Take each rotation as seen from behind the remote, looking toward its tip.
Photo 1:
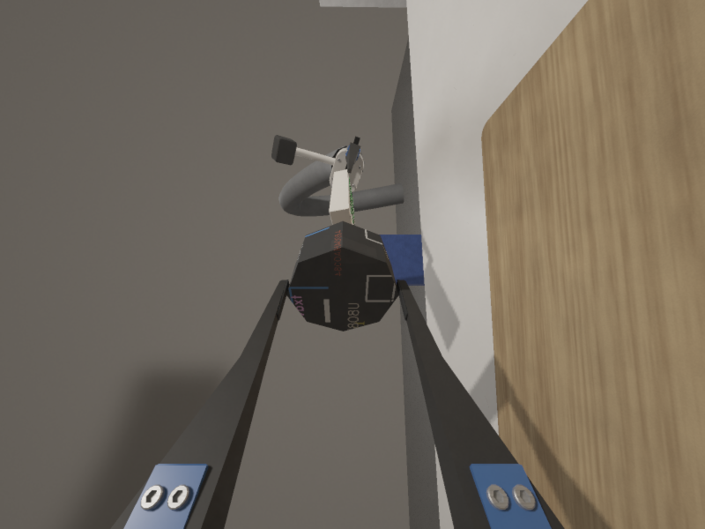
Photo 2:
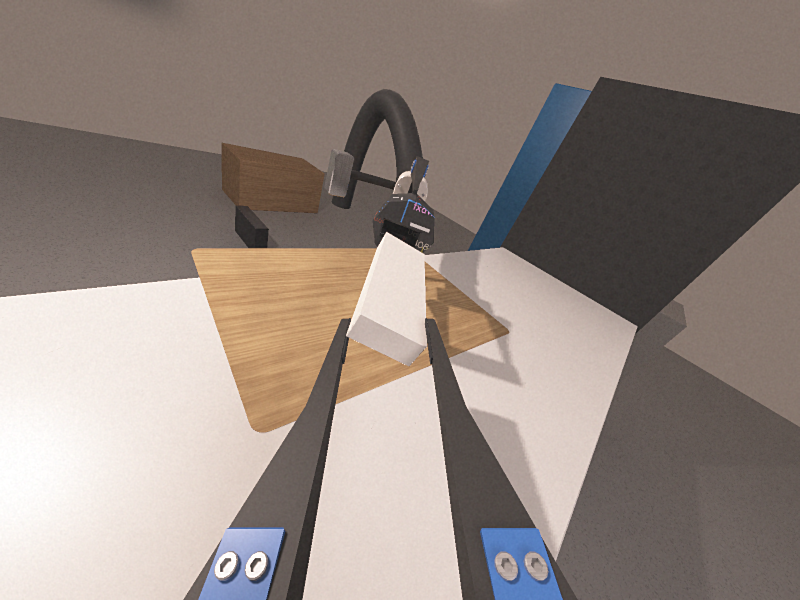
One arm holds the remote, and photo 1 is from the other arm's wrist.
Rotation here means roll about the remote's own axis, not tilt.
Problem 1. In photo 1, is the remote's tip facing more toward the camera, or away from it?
Toward
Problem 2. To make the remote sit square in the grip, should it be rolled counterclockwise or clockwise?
Counterclockwise
